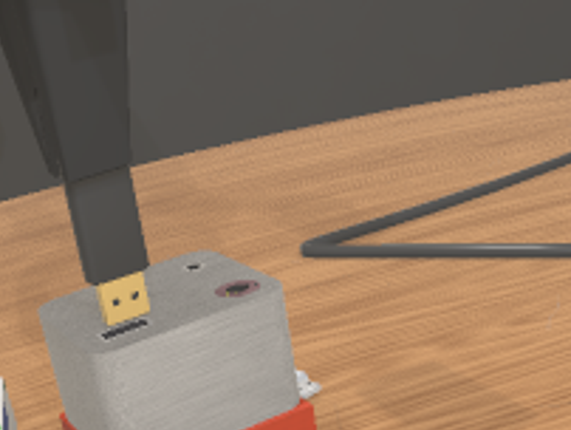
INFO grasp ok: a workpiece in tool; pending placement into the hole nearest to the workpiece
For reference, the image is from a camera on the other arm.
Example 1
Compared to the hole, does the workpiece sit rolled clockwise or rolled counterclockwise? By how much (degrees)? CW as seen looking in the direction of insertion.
Can't tell exactly from this view: probably between 22° clockwise and 7° counterclockwise. A closer look or another angle would help.

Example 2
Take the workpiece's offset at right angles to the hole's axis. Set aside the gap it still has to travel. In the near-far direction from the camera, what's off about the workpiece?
It's too far from the camera.

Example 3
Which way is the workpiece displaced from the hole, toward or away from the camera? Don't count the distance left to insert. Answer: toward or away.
away

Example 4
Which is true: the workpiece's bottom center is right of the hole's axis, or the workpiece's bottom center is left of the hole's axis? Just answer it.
Right

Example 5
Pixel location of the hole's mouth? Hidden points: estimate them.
(124, 329)

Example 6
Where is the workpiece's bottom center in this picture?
(127, 317)

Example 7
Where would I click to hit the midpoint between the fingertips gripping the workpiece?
(89, 170)

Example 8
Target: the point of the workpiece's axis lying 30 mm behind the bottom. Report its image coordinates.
(103, 207)

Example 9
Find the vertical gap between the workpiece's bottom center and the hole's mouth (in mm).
1.5 mm

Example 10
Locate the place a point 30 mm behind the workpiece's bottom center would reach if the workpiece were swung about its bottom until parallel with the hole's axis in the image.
(103, 207)

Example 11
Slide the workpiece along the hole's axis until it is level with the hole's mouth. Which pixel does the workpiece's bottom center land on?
(128, 322)
